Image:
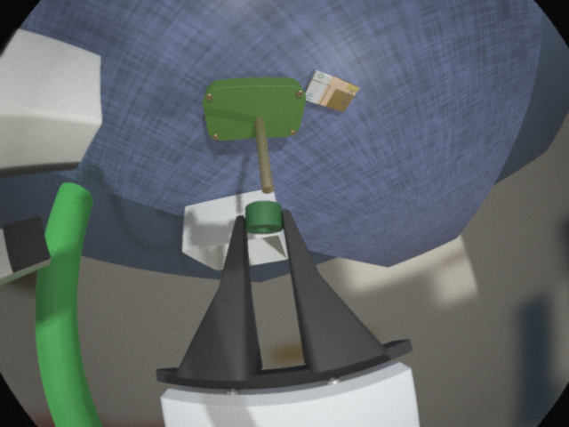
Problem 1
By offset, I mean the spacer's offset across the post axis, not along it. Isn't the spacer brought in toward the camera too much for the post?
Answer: No

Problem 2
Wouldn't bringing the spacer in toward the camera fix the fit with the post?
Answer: Yes

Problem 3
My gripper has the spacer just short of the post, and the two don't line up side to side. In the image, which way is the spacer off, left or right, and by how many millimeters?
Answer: Left, 4 mm

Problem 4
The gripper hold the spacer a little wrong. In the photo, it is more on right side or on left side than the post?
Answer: Left side

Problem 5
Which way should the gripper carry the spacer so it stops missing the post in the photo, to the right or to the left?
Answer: It should carry it to the right.

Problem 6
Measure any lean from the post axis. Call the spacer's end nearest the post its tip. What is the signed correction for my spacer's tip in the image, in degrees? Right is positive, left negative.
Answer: -5°

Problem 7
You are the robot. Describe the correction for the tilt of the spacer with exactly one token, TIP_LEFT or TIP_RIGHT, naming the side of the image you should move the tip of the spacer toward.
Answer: TIP_LEFT

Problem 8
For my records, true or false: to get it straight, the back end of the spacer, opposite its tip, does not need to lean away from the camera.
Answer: True
